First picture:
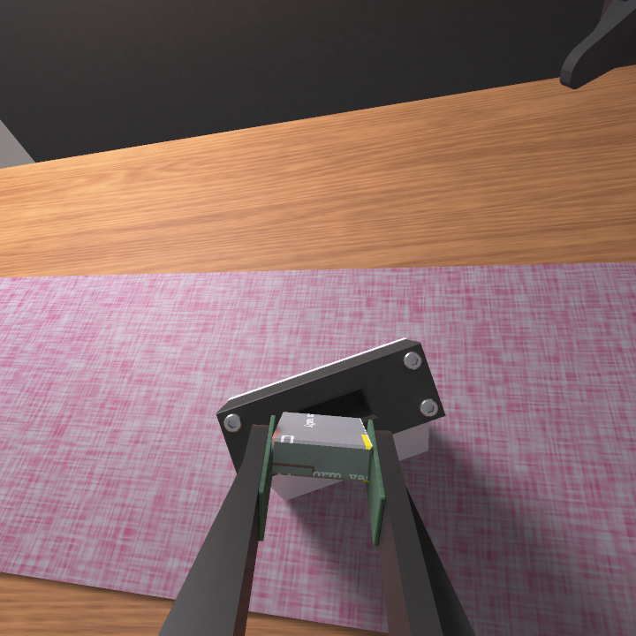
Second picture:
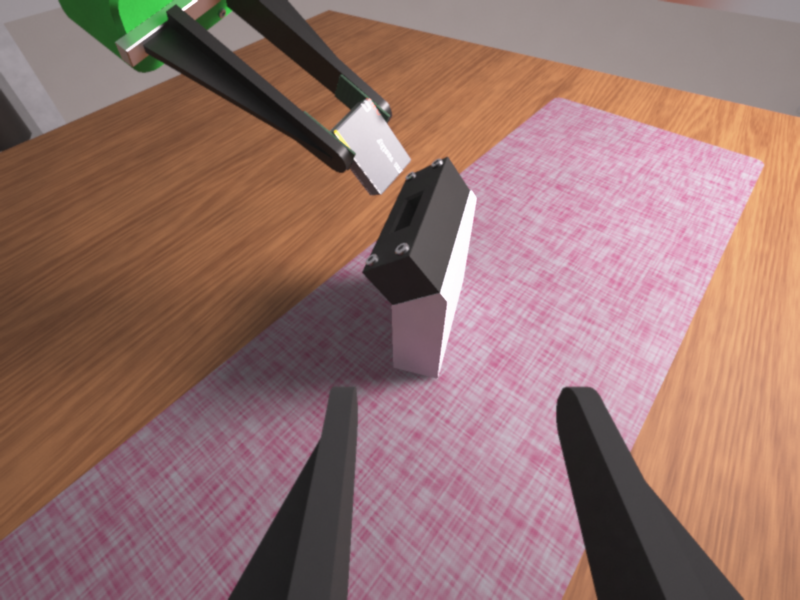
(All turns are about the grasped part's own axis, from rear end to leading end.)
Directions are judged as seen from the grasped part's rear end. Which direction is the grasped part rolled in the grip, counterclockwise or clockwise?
Clockwise
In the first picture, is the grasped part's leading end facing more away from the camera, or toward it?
Away
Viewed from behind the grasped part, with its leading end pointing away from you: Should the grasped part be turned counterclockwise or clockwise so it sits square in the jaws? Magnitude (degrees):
2 degrees counterclockwise
